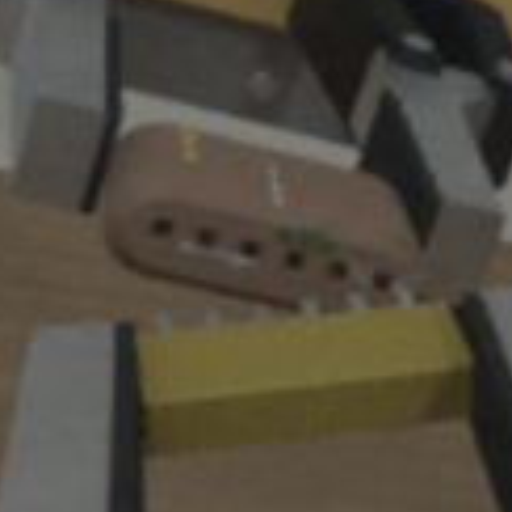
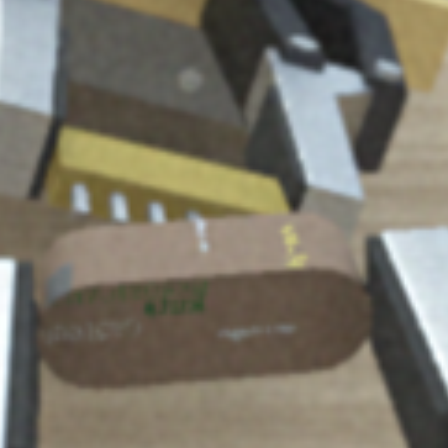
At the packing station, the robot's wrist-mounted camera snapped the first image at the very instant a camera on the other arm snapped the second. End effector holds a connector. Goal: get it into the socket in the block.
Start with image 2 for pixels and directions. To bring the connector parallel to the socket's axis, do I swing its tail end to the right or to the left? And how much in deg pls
right, 2°
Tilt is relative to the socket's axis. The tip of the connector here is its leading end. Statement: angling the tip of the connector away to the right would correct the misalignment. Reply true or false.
false
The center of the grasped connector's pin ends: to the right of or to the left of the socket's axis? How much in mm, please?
left, 1.1 mm
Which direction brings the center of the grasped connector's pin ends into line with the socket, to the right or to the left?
right
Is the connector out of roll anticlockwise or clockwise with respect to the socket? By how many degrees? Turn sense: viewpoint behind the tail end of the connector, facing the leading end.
anticlockwise, 20°
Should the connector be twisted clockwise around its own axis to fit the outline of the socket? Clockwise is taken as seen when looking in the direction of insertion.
yes
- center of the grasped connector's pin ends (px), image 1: (283, 308)
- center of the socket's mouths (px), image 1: (273, 257)
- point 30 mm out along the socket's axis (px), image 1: (302, 400)
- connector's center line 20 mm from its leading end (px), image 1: (312, 410)
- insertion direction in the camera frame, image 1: [-0.11, -0.31, 0.95]
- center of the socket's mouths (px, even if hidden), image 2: (190, 258)
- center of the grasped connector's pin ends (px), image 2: (178, 238)
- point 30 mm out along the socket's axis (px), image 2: (173, 156)
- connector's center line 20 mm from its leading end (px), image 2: (162, 172)
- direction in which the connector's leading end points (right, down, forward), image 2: [0.11, 0.32, -0.94]
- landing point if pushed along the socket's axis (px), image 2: (183, 271)
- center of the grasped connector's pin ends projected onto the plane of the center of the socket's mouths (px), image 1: (276, 272)
